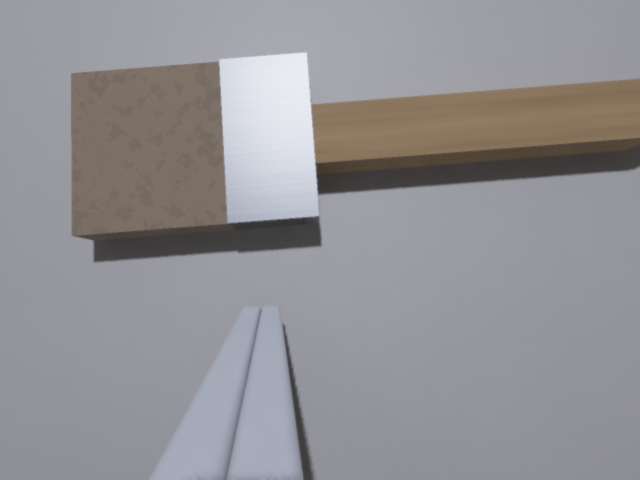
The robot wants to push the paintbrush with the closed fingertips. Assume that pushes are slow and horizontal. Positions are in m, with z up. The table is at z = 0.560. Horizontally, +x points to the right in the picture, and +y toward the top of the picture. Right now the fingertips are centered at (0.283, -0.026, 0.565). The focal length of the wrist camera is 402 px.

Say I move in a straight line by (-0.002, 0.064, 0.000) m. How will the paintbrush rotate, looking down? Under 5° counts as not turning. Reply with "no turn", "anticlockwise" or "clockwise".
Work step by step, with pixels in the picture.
The push goes from (263, 319) to (259, 112).
In the picture, it goes mostly up.
The center of mass is at (306, 141).
The push's line passes left of the center of mass.
Pushing up, left of the center of mass, turns it clockwise.
Answer: clockwise

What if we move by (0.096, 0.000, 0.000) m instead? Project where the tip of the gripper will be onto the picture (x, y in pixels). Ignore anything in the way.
(590, 319)
